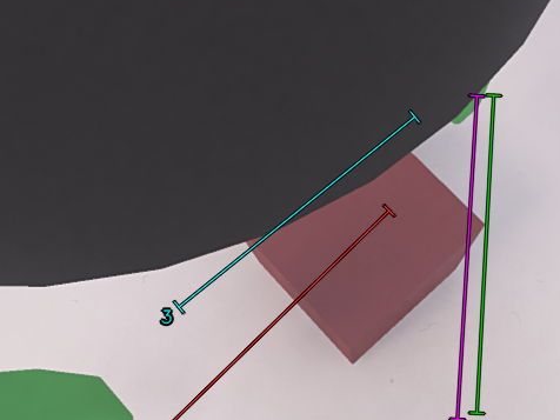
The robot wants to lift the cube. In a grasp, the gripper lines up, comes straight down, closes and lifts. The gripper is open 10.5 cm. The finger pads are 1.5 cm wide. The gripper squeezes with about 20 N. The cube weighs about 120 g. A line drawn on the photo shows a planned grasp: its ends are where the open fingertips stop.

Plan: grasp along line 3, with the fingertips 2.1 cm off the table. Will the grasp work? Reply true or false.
true
